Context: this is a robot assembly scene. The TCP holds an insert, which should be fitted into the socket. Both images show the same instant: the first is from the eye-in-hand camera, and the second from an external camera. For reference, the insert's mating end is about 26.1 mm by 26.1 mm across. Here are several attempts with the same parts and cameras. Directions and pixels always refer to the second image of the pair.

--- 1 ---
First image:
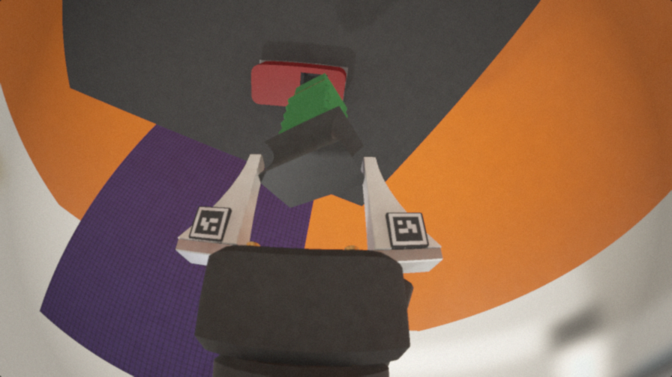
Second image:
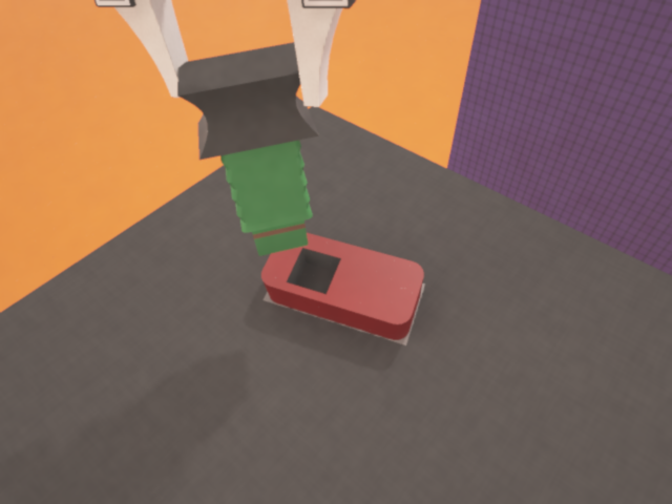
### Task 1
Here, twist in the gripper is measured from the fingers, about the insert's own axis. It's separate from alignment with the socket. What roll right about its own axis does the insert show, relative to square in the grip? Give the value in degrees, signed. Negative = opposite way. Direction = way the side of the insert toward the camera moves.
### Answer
31
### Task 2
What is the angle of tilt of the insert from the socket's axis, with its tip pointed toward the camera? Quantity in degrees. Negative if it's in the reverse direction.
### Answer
14
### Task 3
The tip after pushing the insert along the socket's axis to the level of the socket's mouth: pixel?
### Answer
[292, 275]

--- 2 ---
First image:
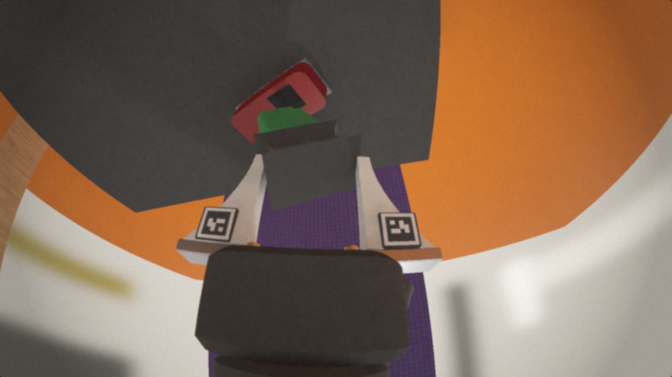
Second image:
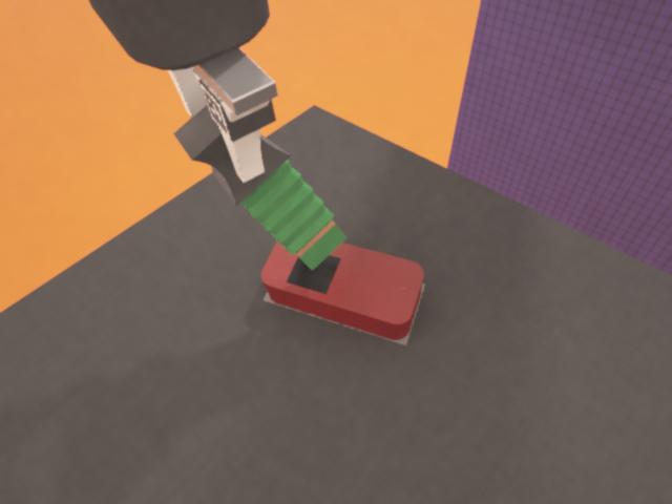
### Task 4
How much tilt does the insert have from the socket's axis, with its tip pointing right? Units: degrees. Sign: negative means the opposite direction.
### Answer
25
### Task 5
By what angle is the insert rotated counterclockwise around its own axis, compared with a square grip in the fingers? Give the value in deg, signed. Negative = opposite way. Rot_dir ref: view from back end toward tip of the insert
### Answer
3
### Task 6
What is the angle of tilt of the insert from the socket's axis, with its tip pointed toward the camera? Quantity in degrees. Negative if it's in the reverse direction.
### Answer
18
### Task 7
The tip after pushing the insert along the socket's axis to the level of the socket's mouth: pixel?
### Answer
[325, 269]

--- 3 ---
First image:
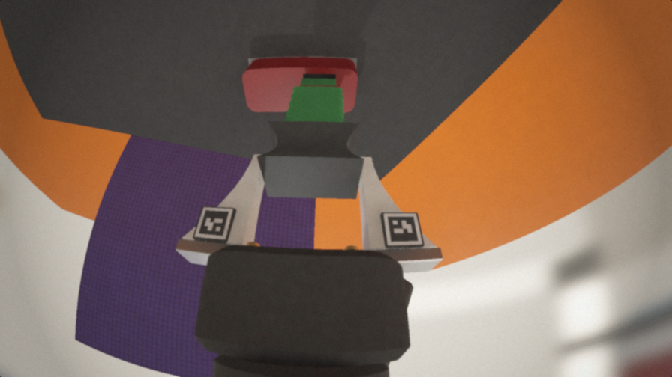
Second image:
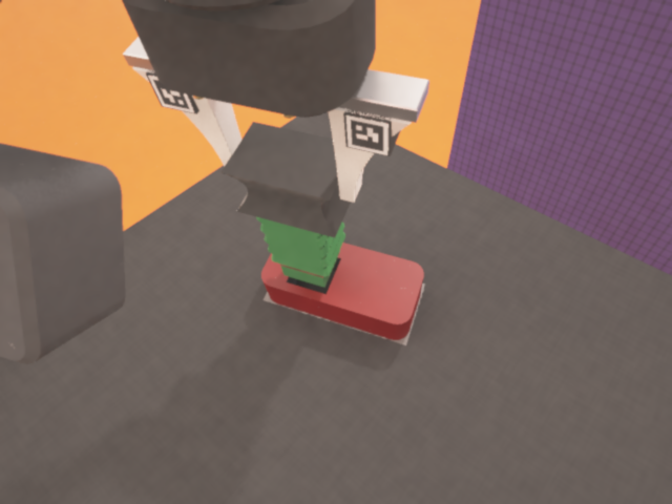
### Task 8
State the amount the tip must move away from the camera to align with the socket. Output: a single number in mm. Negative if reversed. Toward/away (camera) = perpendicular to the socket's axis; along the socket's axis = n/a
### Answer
0.0
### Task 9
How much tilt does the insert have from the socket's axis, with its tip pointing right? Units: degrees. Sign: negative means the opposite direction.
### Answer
0
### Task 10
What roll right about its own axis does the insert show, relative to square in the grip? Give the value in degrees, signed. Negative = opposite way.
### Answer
0
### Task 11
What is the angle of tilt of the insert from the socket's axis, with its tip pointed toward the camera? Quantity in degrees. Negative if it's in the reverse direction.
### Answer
0
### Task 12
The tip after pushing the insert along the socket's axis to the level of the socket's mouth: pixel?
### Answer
[313, 270]

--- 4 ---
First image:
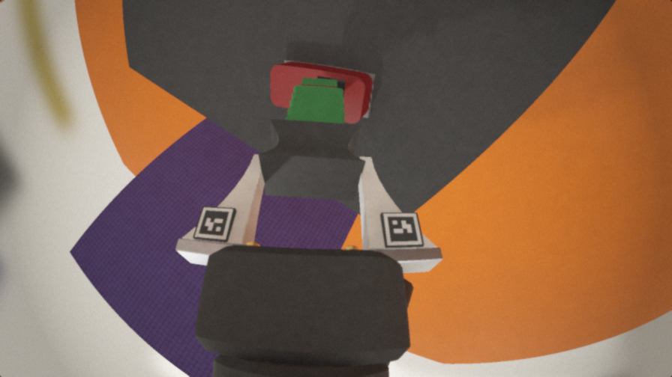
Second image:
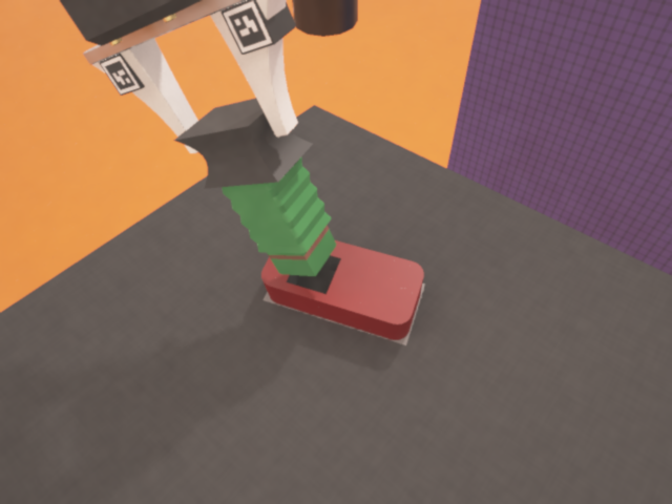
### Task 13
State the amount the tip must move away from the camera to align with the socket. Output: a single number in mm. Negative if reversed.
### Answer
4.6
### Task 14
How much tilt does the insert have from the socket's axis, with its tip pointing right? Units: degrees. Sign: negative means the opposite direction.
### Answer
13
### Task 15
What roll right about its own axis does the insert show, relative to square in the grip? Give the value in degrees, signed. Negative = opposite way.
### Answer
-3
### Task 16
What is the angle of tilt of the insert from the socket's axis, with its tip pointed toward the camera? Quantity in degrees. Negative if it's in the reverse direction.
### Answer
25
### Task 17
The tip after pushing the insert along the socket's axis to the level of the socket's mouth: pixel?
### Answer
[312, 277]

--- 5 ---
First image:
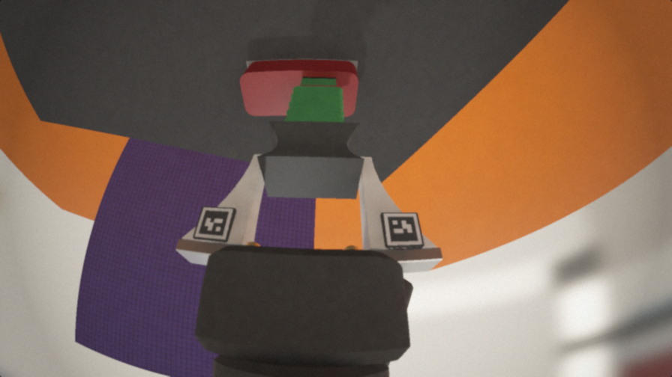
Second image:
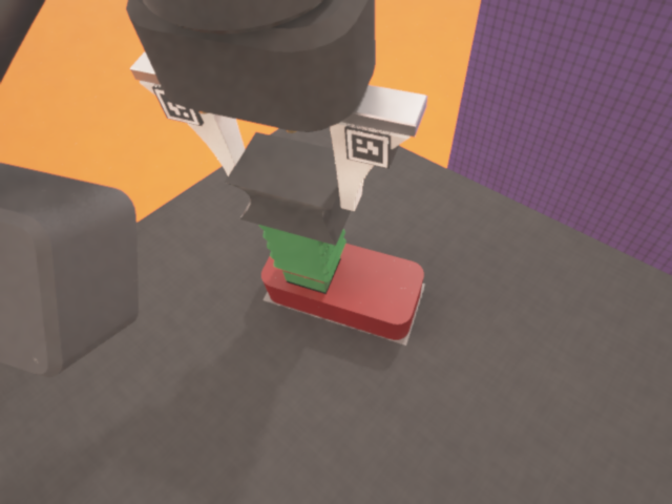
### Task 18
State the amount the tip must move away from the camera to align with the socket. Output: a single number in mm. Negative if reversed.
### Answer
0.0
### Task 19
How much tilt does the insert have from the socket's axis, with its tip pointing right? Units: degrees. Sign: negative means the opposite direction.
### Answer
0
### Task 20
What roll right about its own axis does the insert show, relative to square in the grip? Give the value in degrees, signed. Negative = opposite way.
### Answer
0
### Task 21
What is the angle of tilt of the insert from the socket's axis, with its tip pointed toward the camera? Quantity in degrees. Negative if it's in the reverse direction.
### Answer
0
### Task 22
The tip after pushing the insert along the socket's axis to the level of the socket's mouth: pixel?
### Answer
[313, 270]
